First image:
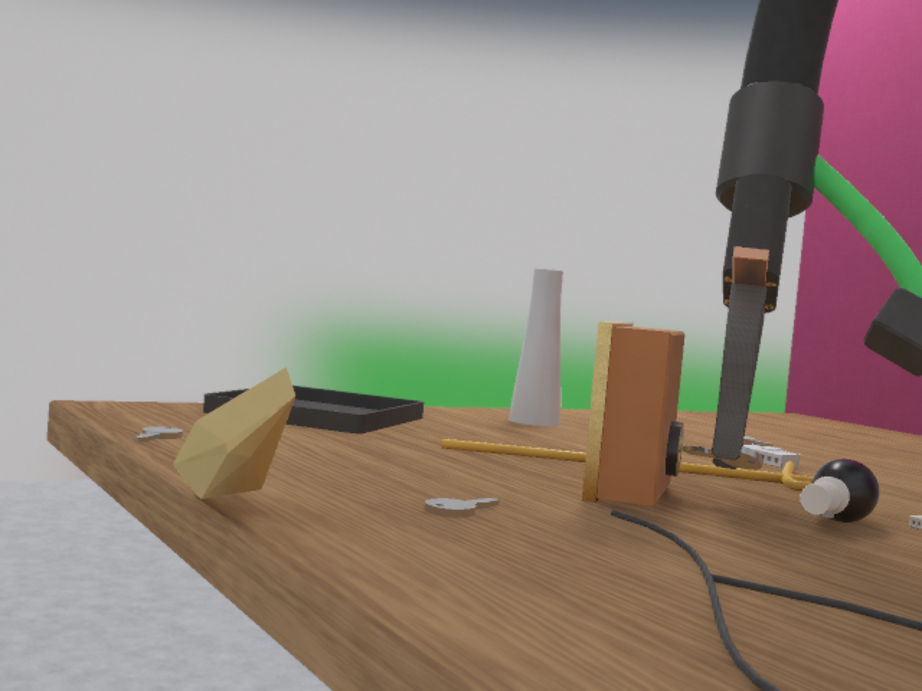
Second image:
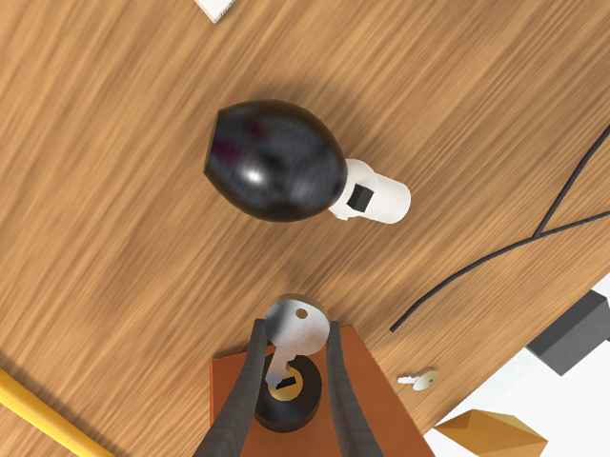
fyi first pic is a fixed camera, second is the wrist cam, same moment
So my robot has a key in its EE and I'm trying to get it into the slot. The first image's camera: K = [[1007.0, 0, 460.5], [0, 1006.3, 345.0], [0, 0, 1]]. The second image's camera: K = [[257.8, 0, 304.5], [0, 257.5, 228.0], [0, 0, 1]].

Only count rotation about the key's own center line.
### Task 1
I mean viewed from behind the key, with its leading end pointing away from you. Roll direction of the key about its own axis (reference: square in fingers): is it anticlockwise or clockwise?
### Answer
clockwise
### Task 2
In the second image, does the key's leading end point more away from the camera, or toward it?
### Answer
away
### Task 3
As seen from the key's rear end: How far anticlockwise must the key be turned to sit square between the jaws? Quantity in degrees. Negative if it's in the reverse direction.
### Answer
10
